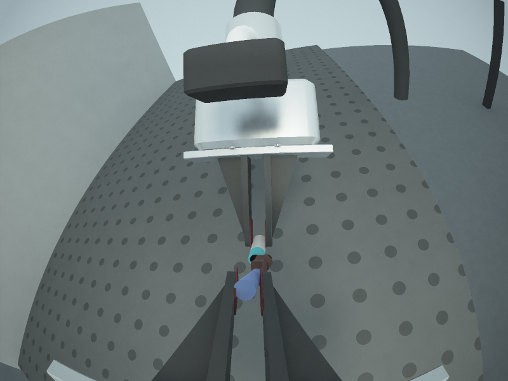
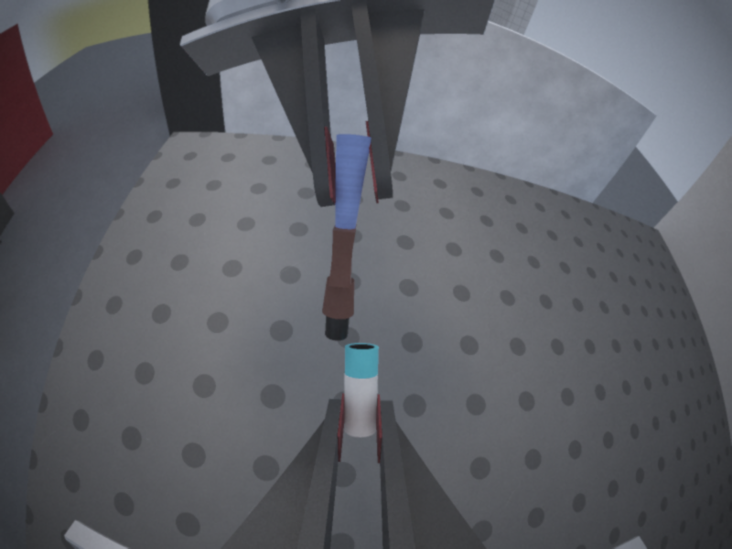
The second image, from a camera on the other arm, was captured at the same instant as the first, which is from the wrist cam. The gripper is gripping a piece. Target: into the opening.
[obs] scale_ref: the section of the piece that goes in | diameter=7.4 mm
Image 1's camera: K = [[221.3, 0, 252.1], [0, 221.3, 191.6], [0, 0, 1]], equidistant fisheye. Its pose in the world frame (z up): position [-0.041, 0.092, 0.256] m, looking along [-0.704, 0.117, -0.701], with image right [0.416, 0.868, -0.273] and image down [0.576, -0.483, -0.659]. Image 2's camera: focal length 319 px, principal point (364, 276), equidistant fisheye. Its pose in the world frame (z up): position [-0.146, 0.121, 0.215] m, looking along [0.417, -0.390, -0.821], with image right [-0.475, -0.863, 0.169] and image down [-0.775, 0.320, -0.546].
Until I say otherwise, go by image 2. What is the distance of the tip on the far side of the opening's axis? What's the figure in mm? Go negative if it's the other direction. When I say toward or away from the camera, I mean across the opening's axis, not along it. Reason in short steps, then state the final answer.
Image 2: tip at (336, 335), opening at (361, 346)
Image 1: tip at (266, 259), opening at (255, 259)
Let g be the gap along the axis, d the offset away from image 2's camera, and s the offset to the right in image 2
s ≈ -8.3 mm
In image 2 it looks 3.4 mm out along the axis: 0.97 g + 0.22 d + 0.01 s = 3.4
In image 1 it looks -1.8 mm out along the axis: 0.53 g + 0.82 d + 0.23 s = -1.8
Solving: g = 4.2 mm, d = -2.6 mm
Answer: -2.6
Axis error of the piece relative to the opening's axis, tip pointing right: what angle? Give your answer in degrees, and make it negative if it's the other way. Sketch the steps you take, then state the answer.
Tip at (336, 335)
50 mm back along its center line: (350, 173)
If it were straight, that would be at (339, 180)
The difference has a component of 11.5 px right
At about 3.33 px/mm, that's 11.5 / 3.33 = 3.5 mm
Its rear end leans asin(3.5 / 50) = 4° that way, so its tip points left
Answer: -4
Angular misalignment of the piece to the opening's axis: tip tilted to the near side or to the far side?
far side
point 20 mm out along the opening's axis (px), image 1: (252, 275)
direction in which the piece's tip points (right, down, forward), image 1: [0.22, 0.07, 0.97]
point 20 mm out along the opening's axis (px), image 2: (363, 286)
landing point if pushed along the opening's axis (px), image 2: (336, 348)
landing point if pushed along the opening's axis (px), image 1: (267, 256)
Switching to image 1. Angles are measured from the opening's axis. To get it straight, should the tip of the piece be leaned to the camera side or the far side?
Lean it 17° to the camera side.
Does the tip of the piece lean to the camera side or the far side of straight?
It leans to the far side, by 17°.
